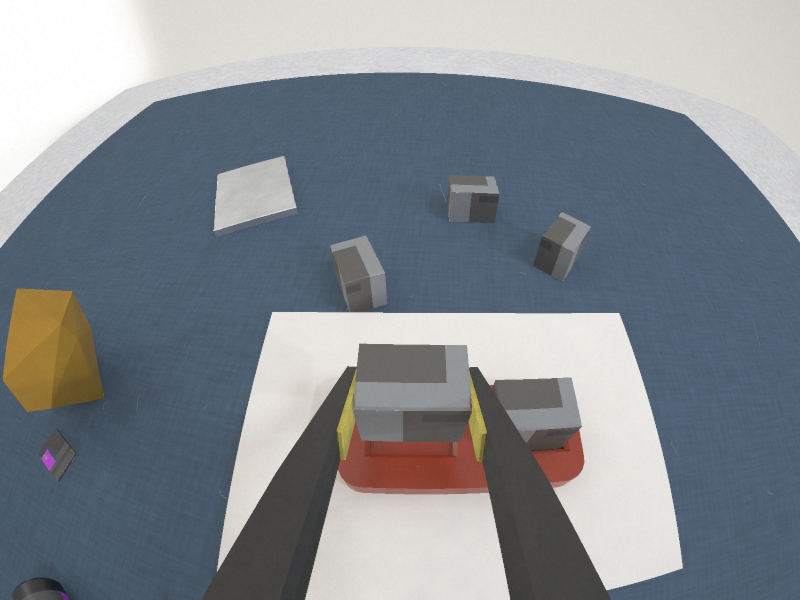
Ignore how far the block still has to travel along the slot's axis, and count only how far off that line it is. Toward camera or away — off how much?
7.5 mm toward the camera.
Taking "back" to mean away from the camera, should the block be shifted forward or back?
back
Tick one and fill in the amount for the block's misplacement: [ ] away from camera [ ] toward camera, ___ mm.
Toward camera, 7.5 mm
